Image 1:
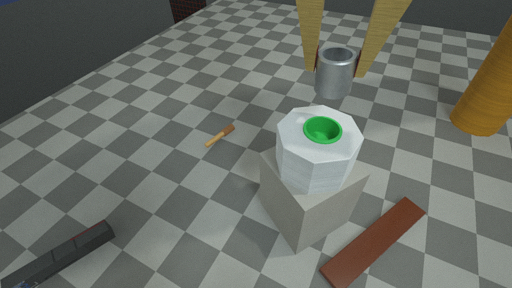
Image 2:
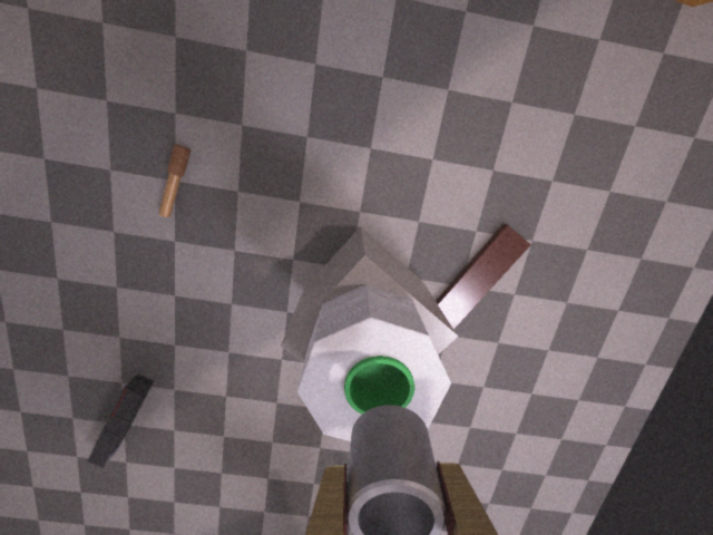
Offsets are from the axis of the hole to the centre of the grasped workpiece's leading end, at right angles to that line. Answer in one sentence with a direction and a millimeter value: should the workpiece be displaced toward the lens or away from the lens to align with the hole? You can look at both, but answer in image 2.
It should be displaced 7.1 mm away from the lens.
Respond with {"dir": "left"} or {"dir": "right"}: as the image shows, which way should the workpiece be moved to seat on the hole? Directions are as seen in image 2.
{"dir": "left"}
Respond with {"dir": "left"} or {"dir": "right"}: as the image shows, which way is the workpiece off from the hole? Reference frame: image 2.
{"dir": "right"}
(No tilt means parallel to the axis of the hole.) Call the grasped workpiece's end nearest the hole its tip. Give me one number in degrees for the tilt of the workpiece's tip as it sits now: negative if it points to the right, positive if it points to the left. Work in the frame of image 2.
-3°
